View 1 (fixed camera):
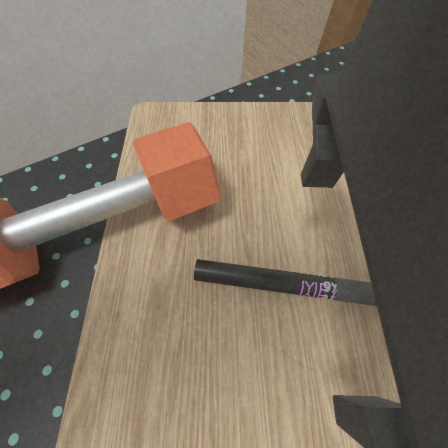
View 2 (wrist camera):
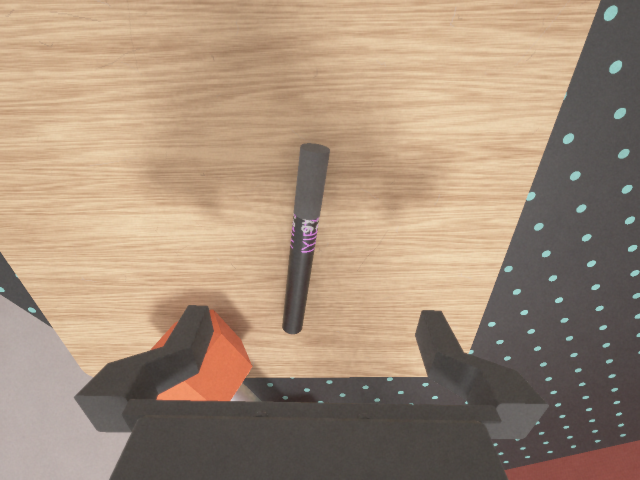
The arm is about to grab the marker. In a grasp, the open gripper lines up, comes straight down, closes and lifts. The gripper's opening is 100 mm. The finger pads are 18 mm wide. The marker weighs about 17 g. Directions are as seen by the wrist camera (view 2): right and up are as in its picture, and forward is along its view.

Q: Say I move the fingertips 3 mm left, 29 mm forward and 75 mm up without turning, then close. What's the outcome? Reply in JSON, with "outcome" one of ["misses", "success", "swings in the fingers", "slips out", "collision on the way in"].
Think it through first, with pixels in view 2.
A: Open fingertips: [224, 176] and [397, 181]
Their height above the table: 6 mm
Way in: clear.
The fingers overlap it by 11 mm from their tips.
Width at the pads: 17 mm
Once gripped, the pads press on it head-on.
Weight: about 17 g
Center of mass: [301, 252], 51 mm horizontally from the middle of where it's gripped
The pads can hold that.
Answer: {"outcome": "success"}

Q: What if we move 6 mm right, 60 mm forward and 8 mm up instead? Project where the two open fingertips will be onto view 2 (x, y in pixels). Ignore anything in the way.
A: [251, 284] and [399, 288]

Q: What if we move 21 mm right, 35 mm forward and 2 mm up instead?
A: [267, 301] and [435, 305]
